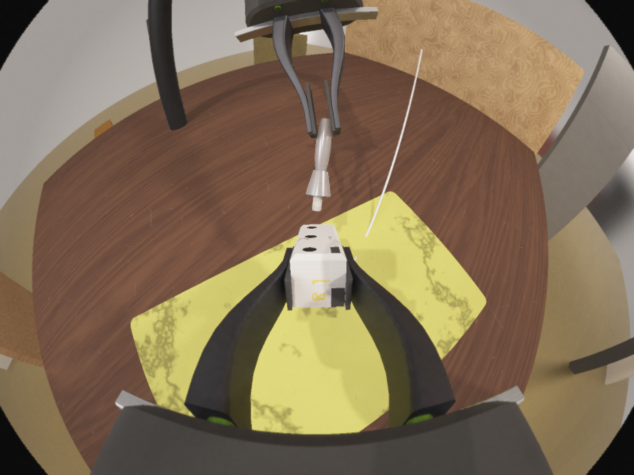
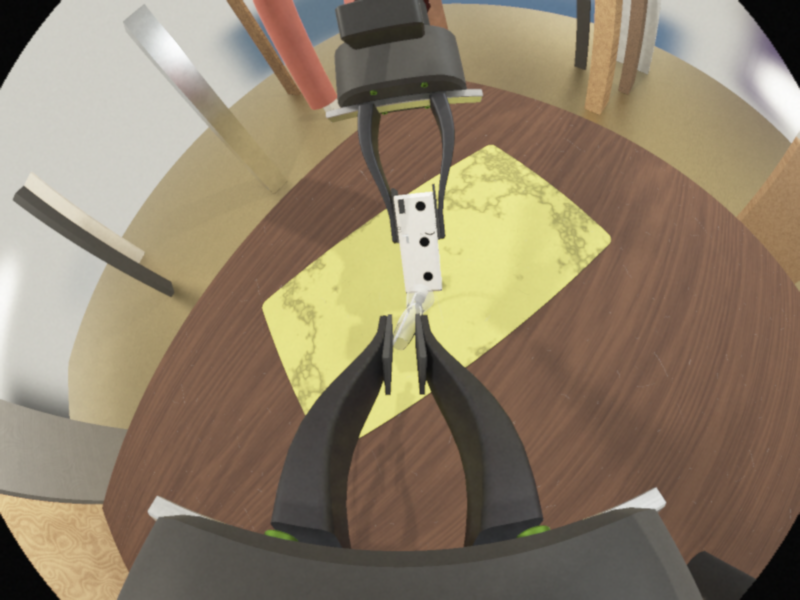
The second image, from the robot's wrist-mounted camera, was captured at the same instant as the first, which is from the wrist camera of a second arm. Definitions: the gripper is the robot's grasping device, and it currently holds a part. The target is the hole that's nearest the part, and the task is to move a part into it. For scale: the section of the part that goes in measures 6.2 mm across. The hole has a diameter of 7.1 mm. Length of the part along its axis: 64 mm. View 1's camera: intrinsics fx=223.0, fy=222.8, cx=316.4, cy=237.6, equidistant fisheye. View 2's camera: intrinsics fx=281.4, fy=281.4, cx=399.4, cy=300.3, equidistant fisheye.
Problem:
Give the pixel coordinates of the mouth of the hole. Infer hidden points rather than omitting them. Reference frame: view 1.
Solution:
[311, 227]
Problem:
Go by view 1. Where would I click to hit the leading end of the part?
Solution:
[316, 210]
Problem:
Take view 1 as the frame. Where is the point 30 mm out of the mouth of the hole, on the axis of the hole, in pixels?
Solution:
[311, 182]
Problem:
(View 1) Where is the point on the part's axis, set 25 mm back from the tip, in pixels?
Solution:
[320, 174]
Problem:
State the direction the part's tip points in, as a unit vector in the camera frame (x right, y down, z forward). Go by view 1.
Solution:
[-0.10, 0.97, 0.23]
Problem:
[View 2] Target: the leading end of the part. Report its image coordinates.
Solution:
[423, 291]
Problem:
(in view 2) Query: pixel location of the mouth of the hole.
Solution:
[428, 276]
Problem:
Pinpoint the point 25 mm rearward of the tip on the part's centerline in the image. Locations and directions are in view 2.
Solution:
[416, 307]
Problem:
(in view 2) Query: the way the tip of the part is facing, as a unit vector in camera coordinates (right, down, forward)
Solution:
[0.24, -0.39, 0.89]
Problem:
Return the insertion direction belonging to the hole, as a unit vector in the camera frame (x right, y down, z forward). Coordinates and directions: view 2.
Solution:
[0.13, -0.35, 0.93]
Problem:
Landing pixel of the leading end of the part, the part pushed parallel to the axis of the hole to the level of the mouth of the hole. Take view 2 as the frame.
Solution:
[424, 286]
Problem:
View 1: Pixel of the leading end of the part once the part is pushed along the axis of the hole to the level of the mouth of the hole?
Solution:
[316, 225]
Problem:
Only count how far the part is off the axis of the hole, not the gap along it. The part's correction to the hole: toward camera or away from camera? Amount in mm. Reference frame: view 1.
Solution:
Toward camera, 6.6 mm.
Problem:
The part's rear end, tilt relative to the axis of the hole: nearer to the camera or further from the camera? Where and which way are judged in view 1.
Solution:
further
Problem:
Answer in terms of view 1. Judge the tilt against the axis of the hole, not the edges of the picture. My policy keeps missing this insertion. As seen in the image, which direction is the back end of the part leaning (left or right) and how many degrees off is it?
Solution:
Right, 6.7 degrees
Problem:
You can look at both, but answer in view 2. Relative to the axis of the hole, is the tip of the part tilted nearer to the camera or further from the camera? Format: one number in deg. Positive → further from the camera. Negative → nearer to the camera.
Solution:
-3.5
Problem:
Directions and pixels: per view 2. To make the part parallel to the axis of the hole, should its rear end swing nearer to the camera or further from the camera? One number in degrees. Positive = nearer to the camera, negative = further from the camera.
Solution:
3.5
